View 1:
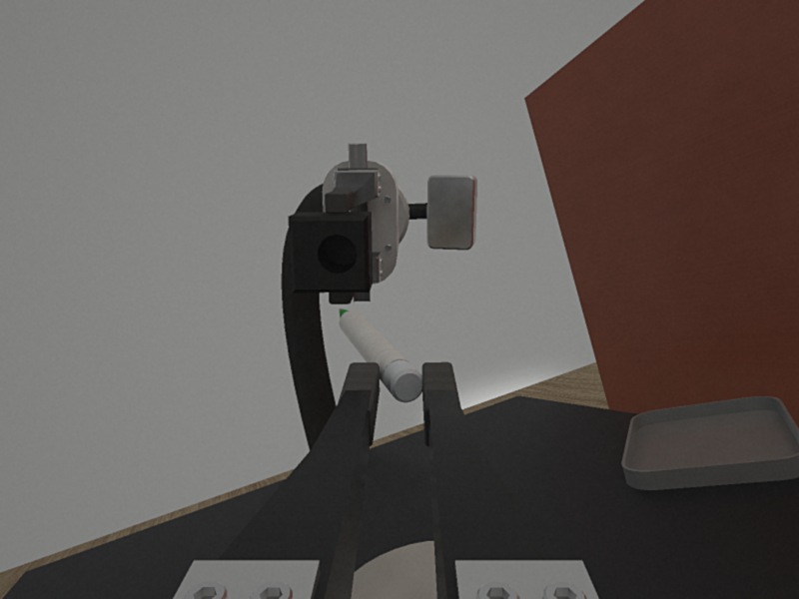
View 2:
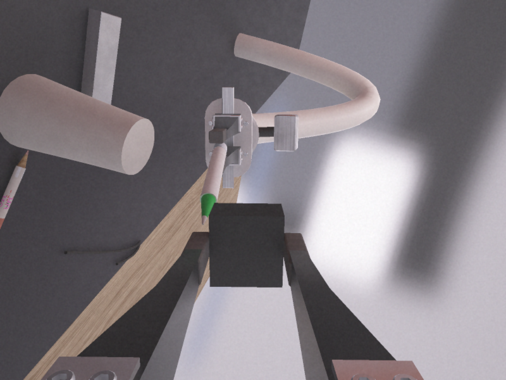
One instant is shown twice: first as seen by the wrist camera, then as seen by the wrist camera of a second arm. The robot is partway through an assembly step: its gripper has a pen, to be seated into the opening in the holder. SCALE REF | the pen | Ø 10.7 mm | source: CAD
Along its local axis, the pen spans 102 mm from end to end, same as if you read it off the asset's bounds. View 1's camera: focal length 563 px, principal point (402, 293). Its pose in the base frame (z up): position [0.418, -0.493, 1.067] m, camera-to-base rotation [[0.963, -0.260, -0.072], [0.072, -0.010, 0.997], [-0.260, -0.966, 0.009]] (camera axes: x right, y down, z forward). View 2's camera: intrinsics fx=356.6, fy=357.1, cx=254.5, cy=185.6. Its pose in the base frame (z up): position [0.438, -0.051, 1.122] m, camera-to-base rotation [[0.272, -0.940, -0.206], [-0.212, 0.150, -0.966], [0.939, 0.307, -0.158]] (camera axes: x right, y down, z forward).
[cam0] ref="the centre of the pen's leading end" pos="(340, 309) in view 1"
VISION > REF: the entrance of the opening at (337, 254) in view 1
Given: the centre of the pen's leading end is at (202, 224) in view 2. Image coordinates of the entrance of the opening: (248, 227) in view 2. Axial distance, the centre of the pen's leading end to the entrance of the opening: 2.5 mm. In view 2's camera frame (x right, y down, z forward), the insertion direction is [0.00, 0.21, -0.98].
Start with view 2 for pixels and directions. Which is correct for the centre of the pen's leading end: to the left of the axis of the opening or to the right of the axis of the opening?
Left
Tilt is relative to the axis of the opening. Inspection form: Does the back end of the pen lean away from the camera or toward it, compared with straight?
The back end leans 18.0° toward the camera.
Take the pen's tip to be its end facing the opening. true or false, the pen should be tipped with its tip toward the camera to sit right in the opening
true
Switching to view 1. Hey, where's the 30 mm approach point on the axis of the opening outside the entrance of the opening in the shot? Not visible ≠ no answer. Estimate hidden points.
(327, 265)
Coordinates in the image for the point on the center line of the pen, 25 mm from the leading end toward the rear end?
(351, 322)
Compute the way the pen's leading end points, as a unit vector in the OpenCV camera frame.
[-0.30, -0.20, 0.93]
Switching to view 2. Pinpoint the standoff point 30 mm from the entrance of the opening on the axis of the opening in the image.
(249, 212)
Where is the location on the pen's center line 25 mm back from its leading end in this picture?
(208, 199)
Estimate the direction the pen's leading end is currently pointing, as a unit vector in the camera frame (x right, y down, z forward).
[-0.01, 0.51, -0.86]
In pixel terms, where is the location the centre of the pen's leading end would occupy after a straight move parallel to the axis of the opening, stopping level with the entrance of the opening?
(202, 225)
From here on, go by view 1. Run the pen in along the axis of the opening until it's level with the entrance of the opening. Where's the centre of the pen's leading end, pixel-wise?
(340, 308)
